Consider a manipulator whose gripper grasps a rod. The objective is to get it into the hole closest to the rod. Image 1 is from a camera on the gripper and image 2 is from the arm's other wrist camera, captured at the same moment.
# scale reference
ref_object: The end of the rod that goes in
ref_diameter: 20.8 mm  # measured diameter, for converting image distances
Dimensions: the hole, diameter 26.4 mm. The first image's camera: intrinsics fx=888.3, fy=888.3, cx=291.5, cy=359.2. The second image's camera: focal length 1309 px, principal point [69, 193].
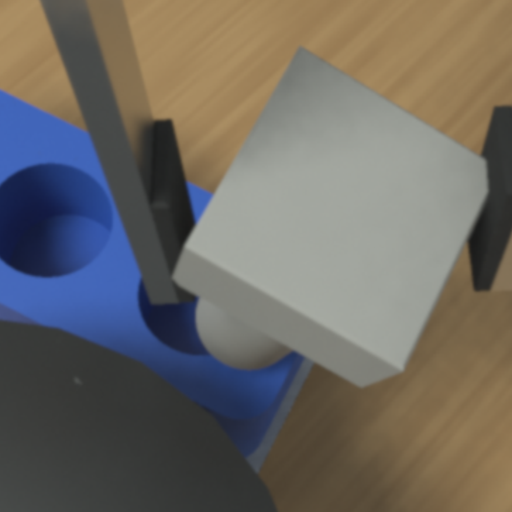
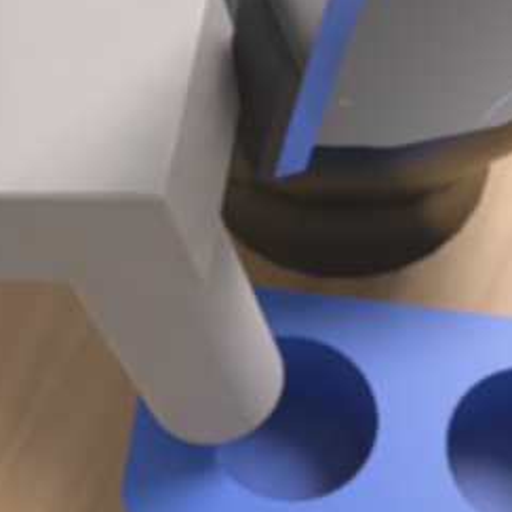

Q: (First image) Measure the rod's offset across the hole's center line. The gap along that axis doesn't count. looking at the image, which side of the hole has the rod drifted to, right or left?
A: right

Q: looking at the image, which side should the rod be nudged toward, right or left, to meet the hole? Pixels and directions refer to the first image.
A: left

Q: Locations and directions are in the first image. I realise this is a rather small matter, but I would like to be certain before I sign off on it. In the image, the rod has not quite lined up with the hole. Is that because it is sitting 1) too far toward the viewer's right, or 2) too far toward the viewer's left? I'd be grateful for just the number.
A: 1

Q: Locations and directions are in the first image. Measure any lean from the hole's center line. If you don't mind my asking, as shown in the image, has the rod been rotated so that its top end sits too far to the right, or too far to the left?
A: Its top end sits 8° too far to the right.

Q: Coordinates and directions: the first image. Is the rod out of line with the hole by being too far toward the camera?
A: Yes

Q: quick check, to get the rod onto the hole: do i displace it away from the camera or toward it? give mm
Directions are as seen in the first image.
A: away from the camera, 6.5 mm

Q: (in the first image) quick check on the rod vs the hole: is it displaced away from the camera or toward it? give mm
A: toward the camera, 6.5 mm

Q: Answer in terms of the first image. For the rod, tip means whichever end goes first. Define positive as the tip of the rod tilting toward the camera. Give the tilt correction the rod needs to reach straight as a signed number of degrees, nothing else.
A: 8
